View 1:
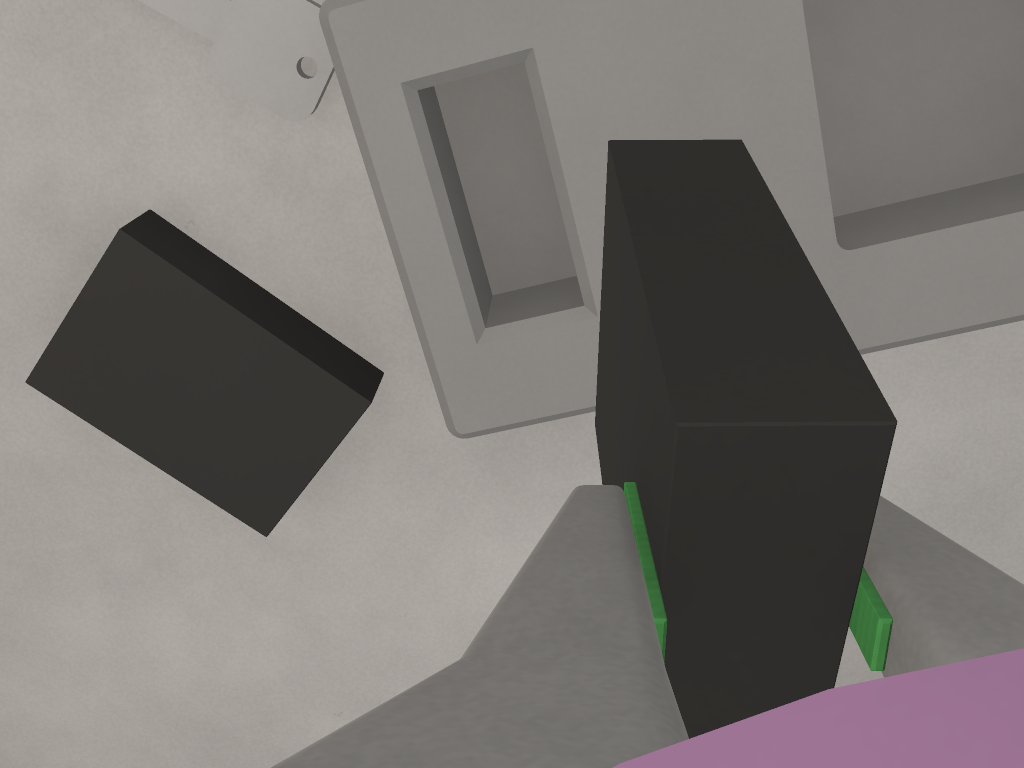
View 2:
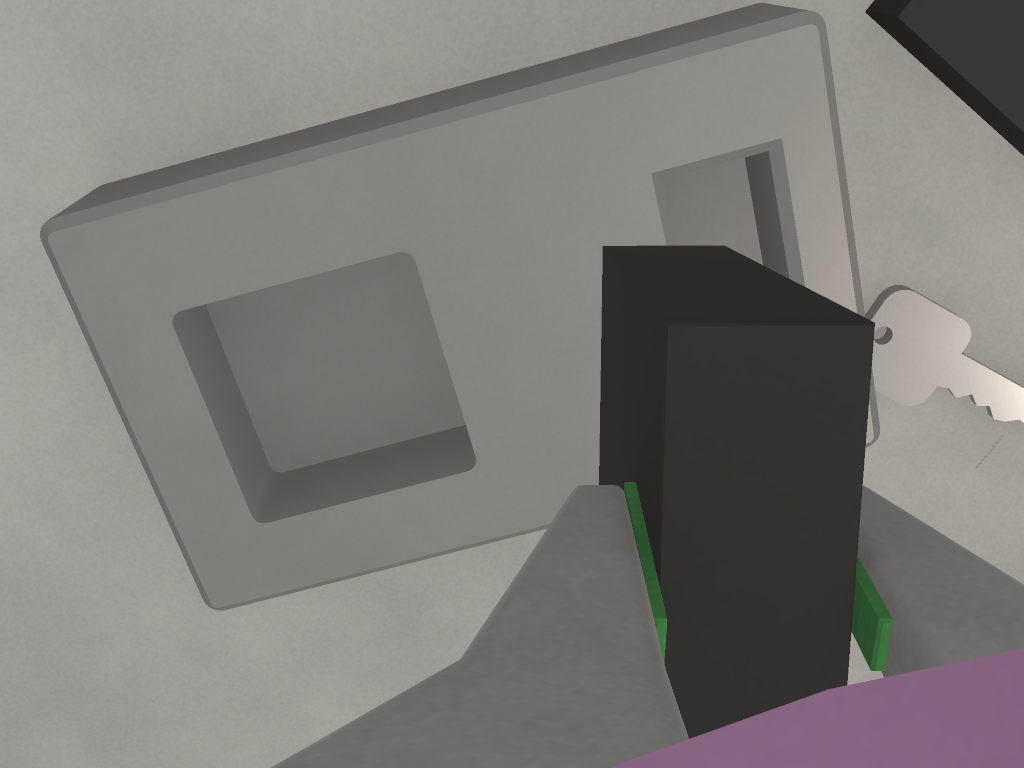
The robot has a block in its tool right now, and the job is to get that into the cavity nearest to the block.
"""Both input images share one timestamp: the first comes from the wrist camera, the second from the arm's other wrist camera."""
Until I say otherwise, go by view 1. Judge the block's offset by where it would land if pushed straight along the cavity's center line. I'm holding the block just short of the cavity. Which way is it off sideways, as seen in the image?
Right.

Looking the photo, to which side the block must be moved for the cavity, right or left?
Left

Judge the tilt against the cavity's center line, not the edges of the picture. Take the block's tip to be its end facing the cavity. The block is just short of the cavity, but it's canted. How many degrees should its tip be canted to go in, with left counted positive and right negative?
-3°

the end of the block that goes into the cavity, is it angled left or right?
left

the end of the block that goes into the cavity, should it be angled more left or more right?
right

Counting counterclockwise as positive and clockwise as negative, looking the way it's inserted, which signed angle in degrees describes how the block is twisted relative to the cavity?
-15°

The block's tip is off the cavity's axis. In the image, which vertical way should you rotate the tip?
Down
